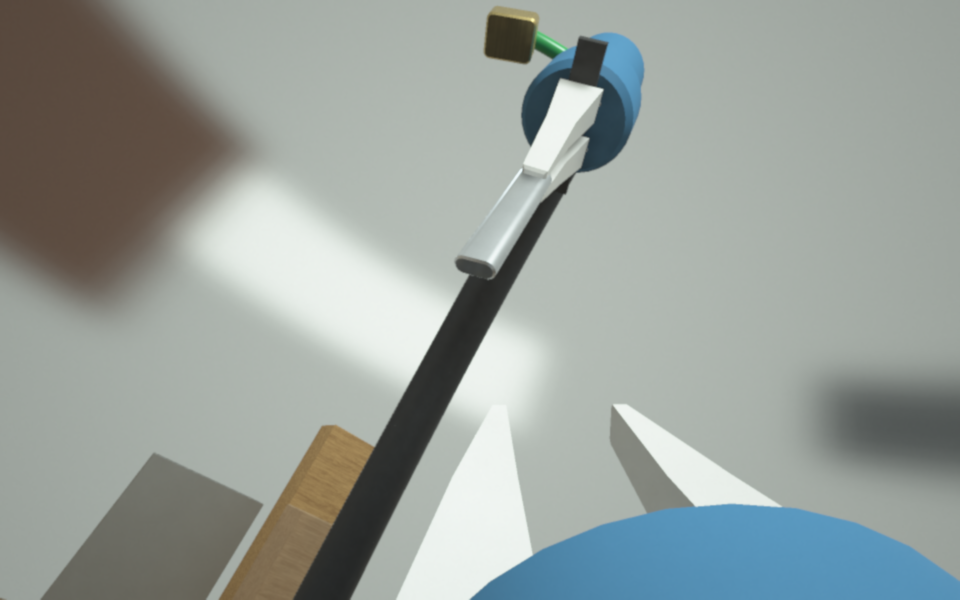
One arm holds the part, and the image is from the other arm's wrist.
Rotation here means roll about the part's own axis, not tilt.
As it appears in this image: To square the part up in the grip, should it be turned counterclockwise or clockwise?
Clockwise
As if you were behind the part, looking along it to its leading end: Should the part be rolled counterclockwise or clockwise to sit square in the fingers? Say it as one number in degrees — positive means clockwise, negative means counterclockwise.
-6
